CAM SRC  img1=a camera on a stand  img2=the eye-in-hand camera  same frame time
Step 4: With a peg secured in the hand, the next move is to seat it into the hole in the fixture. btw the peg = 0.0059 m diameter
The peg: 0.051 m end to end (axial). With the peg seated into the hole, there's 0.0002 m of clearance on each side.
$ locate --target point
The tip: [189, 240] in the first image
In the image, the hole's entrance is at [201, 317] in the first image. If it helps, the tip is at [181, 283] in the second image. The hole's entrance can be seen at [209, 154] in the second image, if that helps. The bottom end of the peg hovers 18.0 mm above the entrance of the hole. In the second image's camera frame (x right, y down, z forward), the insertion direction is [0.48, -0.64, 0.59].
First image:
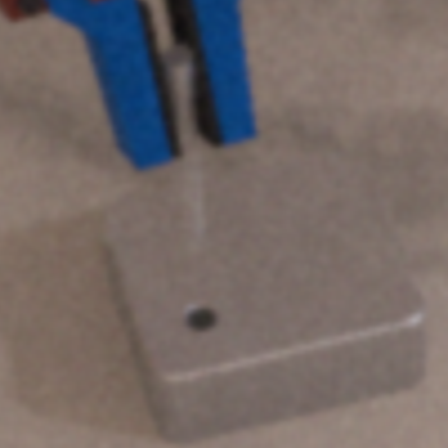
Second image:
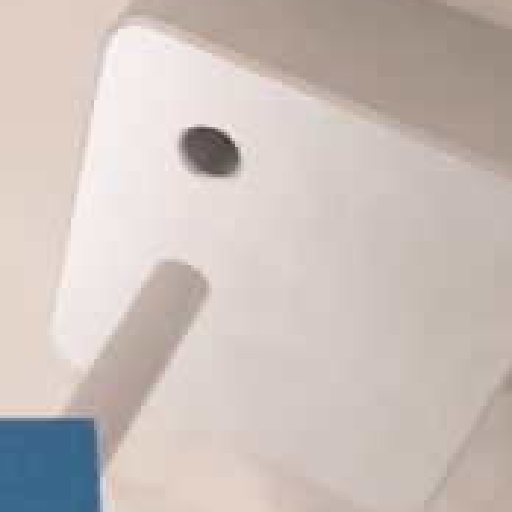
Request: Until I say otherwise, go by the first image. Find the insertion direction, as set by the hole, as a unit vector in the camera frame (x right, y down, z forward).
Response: [-0.03, 0.68, 0.74]
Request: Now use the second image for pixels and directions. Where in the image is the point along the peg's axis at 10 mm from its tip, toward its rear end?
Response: [136, 354]
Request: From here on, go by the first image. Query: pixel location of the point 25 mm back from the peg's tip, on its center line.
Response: [183, 151]
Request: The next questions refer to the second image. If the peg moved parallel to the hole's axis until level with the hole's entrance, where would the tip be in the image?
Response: [252, 171]
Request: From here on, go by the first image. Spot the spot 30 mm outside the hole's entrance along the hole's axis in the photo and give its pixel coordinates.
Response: [193, 215]
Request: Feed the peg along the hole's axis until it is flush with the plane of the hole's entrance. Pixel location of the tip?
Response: [194, 300]
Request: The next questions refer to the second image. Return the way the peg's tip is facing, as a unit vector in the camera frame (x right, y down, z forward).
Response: [0.48, -0.65, 0.58]
